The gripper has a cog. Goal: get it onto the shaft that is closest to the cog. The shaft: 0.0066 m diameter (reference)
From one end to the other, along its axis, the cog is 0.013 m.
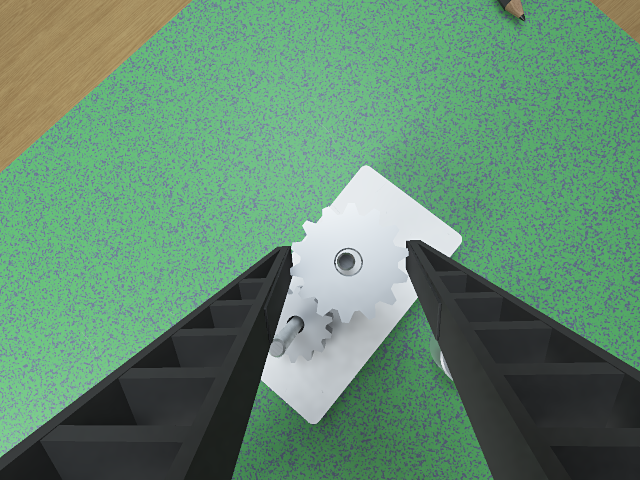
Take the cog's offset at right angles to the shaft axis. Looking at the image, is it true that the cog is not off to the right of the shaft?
No
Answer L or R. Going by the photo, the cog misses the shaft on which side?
R
